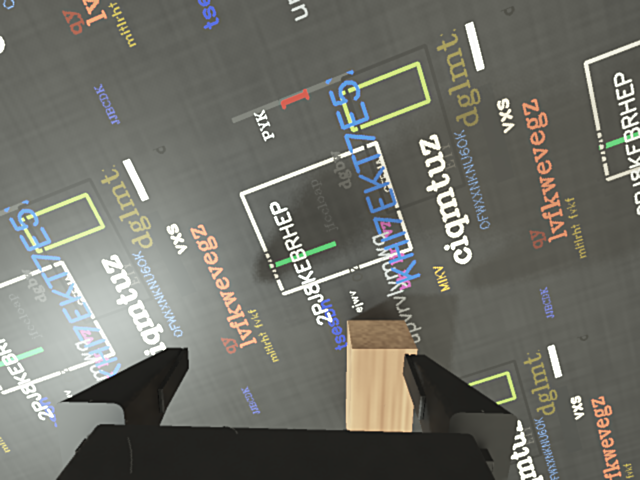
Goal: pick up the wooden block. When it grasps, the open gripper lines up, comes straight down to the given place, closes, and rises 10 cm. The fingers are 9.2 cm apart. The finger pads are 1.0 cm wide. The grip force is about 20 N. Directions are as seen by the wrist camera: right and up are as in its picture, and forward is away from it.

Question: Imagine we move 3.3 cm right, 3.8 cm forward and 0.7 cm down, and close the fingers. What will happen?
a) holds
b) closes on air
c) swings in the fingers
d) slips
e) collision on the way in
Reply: a

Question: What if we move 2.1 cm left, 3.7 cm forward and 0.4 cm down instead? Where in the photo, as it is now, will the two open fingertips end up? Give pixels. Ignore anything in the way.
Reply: (170, 344) and (347, 349)
